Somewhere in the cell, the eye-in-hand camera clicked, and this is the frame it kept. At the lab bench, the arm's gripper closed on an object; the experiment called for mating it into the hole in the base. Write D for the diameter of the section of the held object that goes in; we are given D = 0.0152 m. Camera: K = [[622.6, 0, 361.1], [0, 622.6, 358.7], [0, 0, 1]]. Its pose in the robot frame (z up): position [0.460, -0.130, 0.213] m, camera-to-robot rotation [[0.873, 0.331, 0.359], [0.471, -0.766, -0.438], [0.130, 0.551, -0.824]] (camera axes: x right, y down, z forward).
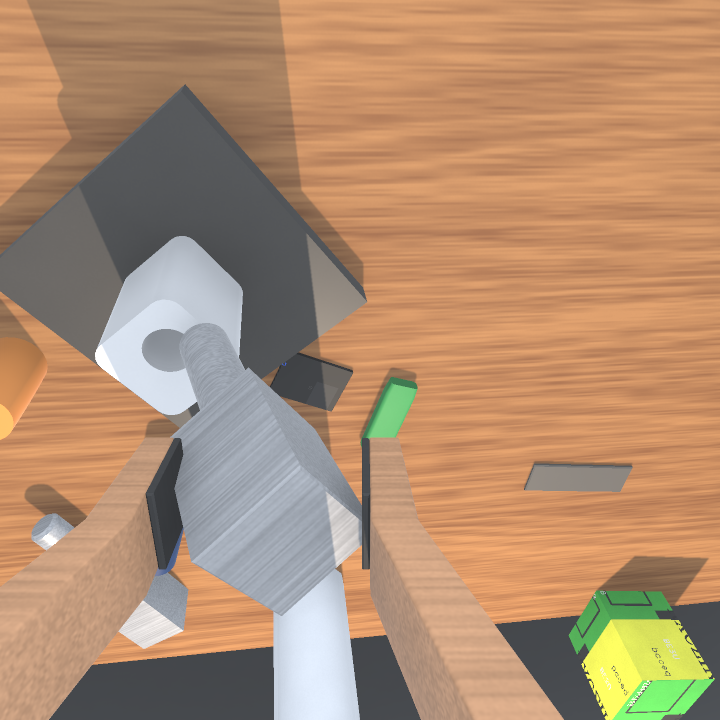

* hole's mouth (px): (168, 350)
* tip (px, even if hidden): (203, 343)
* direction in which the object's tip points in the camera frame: [-0.38, -0.43, 0.82]
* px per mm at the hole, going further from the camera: 2.6
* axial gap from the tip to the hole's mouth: 1.8 mm
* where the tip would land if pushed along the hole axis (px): (204, 340)

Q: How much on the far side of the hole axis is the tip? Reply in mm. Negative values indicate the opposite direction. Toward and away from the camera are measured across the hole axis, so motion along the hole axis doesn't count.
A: -6.3

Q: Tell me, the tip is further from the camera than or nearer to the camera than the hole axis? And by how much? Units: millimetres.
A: 6.3 mm nearer

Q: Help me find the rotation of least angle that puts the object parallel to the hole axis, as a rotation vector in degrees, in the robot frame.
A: [12, -11, 0]

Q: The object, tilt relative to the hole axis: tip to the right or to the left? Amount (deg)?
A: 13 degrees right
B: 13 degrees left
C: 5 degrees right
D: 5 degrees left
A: B

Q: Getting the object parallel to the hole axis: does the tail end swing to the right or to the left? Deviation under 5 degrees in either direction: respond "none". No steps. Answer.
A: left

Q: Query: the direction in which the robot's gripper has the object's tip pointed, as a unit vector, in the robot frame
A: [-0.18, -0.21, -0.96]

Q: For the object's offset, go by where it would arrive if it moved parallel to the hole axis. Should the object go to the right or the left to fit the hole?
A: It should go to the left.

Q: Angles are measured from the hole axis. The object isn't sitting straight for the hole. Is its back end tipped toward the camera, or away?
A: Toward

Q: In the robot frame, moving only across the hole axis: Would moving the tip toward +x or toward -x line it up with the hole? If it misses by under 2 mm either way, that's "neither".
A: -x
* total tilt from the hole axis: 16 degrees
